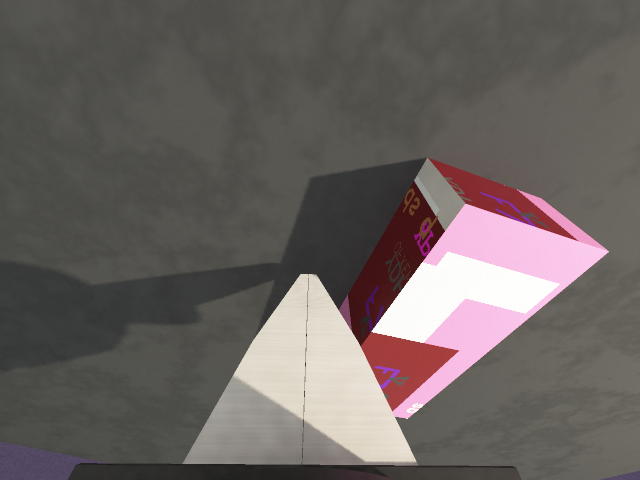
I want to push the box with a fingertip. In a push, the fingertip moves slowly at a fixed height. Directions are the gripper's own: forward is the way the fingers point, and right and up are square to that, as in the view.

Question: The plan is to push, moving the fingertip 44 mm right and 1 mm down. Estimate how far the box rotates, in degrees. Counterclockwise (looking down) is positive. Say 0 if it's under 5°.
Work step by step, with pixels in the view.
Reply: The push goes from [308, 279] to [406, 283].
In the view, it goes mostly right.
The center of mass is at [415, 314]. Projected to the push's height, it's at [411, 303].
The push's line passes above the center of mass.
Pushing right, above the center of mass, turns it clockwise.
Answer: -21
